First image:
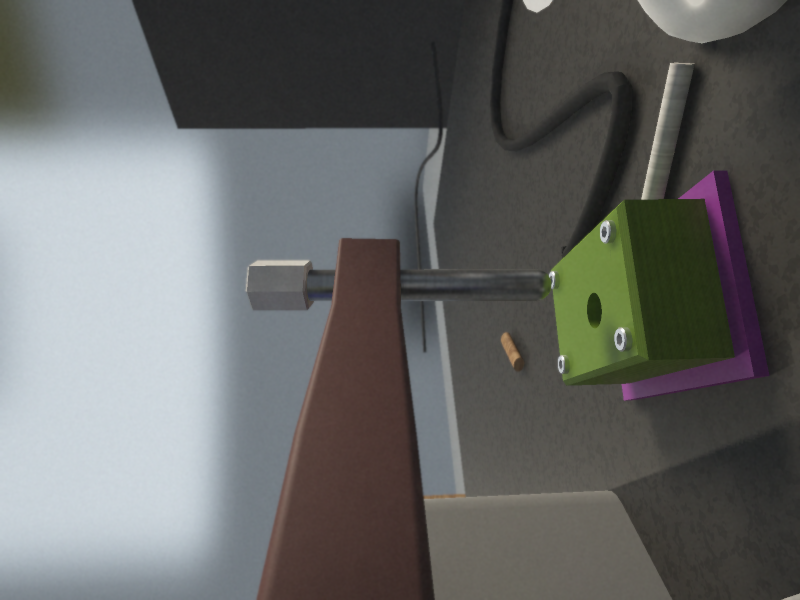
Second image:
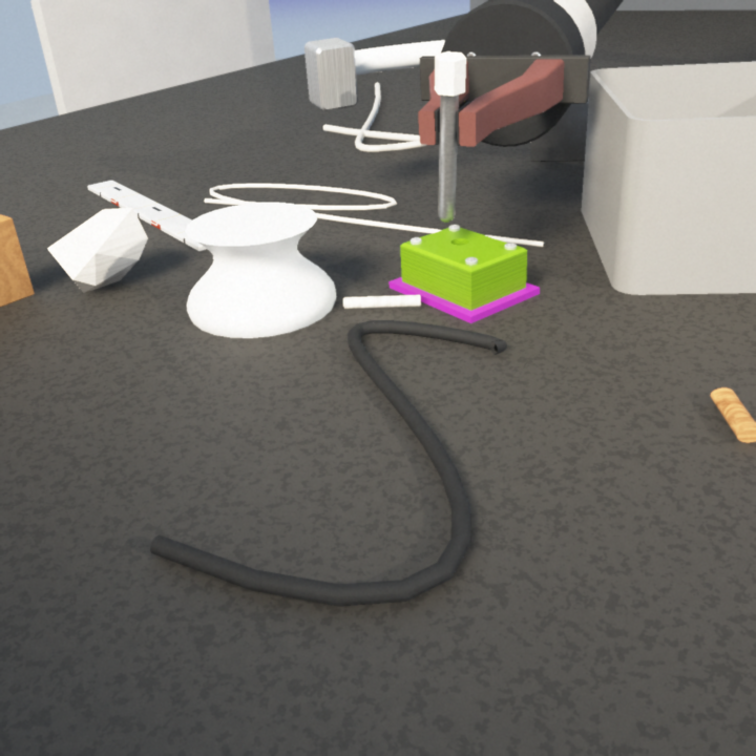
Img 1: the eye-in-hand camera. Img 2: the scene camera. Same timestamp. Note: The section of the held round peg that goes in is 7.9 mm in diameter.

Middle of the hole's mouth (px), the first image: (594, 310)
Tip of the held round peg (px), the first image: (551, 284)
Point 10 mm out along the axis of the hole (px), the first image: (554, 311)
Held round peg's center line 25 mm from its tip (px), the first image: (449, 285)
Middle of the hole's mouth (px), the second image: (460, 241)
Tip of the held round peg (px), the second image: (446, 221)
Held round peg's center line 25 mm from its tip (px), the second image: (447, 170)
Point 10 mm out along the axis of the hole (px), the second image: (459, 221)
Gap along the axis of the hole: 1.12 cm
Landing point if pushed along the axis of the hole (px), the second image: (446, 243)
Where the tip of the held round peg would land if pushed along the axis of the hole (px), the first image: (595, 283)
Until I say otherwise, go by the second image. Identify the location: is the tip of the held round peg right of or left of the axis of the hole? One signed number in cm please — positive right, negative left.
-0.63
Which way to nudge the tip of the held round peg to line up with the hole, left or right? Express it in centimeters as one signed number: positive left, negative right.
-0.63
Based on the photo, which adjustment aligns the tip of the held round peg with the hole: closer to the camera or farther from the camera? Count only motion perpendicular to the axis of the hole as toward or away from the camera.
Farther
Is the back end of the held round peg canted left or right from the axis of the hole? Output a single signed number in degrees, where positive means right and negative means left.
2
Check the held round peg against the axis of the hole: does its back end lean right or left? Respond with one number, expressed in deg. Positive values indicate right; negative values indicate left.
2
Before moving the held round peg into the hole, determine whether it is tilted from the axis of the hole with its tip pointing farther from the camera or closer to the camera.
Farther
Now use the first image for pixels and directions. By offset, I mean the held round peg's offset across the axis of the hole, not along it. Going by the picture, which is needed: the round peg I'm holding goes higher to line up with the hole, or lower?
lower
